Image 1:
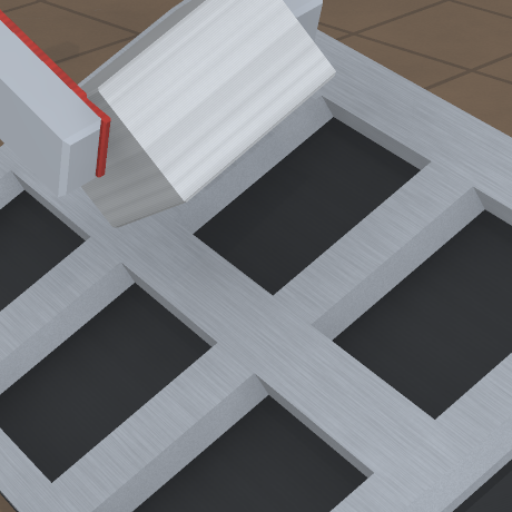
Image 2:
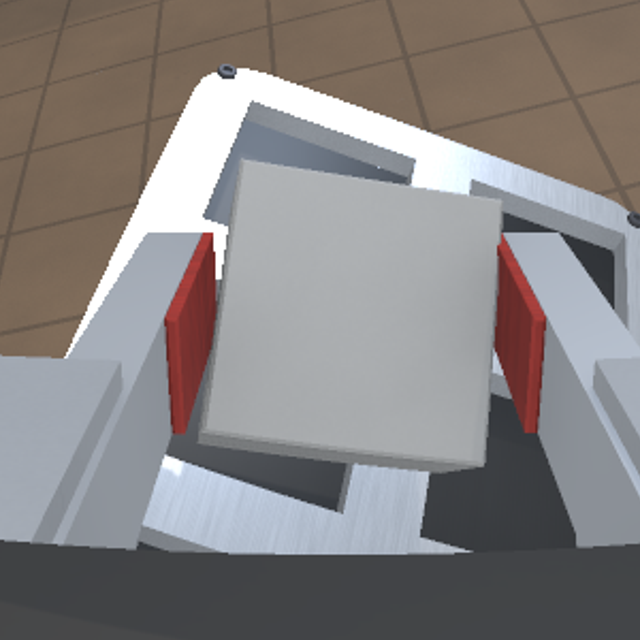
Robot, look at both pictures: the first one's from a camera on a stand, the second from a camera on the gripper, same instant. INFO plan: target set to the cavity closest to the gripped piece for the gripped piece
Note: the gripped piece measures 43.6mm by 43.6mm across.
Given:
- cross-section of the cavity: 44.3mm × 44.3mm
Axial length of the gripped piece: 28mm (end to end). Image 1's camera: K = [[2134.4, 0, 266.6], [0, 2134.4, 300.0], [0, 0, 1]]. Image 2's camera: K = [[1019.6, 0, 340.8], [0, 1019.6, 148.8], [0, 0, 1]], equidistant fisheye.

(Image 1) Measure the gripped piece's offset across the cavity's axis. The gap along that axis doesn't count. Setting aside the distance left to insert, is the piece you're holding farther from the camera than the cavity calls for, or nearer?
Nearer

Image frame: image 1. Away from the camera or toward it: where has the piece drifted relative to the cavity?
Toward it

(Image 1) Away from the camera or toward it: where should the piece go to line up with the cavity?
Away from it

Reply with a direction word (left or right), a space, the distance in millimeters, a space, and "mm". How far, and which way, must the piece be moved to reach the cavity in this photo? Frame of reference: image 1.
right 9.5 mm

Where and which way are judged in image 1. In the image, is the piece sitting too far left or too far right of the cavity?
Left

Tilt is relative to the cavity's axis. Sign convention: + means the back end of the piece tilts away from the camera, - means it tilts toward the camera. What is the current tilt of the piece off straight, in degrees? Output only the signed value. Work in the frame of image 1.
+27.2

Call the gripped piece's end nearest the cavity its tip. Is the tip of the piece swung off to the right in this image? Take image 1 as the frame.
Yes.

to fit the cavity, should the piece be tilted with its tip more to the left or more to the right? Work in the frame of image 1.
left
